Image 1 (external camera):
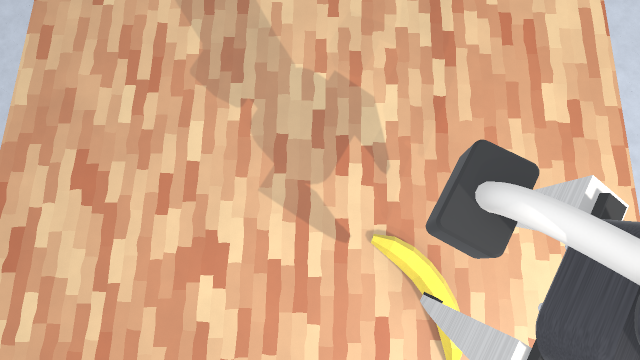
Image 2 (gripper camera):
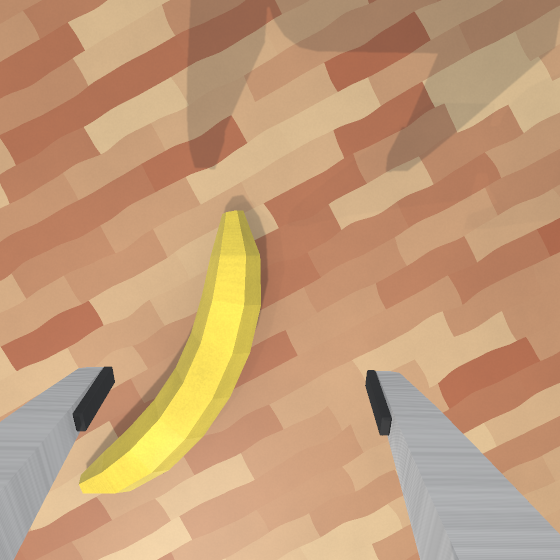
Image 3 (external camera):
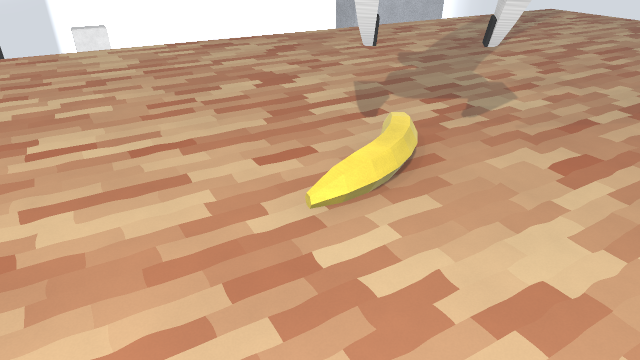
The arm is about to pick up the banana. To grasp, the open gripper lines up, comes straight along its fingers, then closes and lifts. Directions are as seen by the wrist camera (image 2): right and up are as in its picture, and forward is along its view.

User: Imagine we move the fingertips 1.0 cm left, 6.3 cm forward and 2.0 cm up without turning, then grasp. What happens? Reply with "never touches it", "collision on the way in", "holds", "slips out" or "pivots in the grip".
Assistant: holds

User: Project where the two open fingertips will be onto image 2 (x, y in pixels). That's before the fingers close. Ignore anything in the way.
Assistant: [152, 291] and [311, 294]

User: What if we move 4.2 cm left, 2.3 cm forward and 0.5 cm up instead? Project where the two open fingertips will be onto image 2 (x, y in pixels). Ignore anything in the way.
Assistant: [14, 342] and [222, 345]

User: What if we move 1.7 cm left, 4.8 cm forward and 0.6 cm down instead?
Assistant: [121, 360] and [295, 363]
